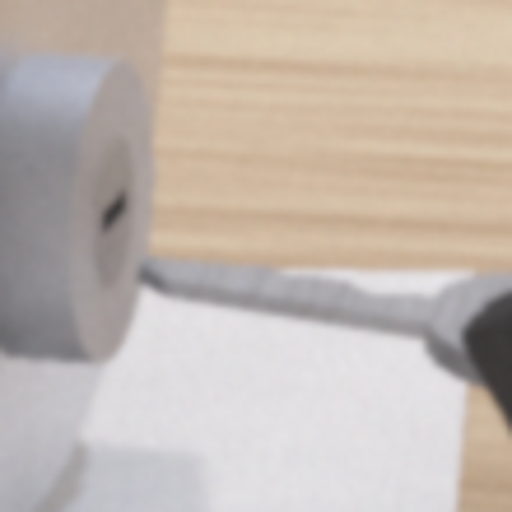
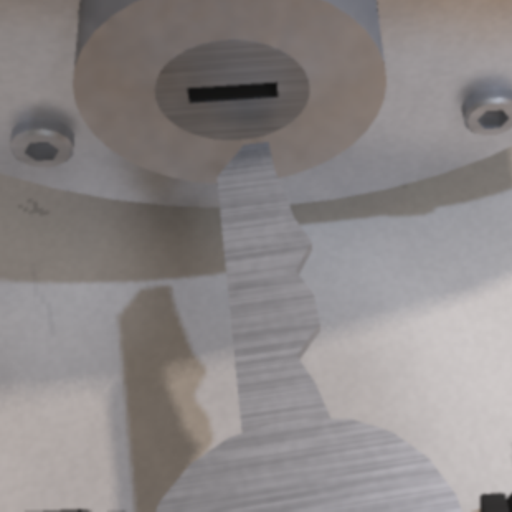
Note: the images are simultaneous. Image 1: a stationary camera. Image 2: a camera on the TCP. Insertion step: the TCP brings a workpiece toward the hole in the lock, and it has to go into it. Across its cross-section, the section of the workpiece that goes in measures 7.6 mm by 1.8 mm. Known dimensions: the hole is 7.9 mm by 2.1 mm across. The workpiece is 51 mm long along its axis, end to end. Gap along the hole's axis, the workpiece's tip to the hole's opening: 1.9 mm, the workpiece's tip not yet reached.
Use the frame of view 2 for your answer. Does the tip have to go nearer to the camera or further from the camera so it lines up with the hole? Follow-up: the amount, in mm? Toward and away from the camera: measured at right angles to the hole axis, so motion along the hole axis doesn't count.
nearer, 5.7 mm
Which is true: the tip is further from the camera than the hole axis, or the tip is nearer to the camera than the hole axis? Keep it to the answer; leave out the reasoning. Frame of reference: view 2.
further
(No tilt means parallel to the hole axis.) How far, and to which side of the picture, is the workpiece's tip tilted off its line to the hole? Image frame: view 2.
4° to the left
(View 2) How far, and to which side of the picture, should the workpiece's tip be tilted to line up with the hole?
4° to the right
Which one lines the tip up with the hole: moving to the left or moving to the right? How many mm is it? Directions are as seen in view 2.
left, 2.0 mm
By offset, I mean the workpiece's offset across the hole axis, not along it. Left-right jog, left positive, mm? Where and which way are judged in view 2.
2.0 mm
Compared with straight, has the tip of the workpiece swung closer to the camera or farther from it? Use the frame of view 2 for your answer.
closer
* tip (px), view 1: (140, 268)
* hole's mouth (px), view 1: (113, 211)
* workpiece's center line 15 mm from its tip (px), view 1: (304, 296)
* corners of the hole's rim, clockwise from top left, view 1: (125, 187), (126, 209), (101, 237), (101, 214)
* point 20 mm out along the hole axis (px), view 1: (332, 227)
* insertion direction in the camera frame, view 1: [-0.99, -0.07, 0.15]
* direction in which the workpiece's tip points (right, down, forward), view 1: [-0.99, -0.16, 0.05]
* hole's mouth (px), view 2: (233, 92)
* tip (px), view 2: (256, 148)
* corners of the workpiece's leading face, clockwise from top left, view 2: (243, 144), (268, 141), (269, 151), (245, 154)
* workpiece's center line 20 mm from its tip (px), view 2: (281, 354)
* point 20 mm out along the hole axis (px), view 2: (237, 286)
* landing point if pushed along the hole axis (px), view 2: (256, 131)
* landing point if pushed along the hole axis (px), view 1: (119, 267)
